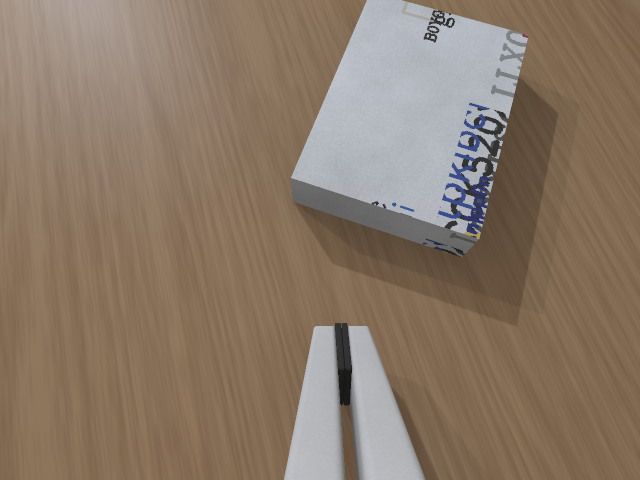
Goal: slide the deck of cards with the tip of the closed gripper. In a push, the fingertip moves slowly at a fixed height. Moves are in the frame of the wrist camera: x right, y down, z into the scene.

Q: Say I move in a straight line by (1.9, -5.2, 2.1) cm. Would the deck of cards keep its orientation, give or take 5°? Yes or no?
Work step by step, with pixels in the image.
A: The push goes from (340, 340) to (388, 189).
In the image, it goes mostly up.
The center of mass is at (413, 116).
The push's line passes through the center of mass.
Pushing up, through the center of mass, slides it with almost no turn.
Answer: Yes

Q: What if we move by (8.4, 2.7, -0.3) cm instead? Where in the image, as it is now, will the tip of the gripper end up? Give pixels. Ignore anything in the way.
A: (600, 426)

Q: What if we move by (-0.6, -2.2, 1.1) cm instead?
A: (322, 270)

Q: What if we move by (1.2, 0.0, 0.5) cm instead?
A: (373, 337)
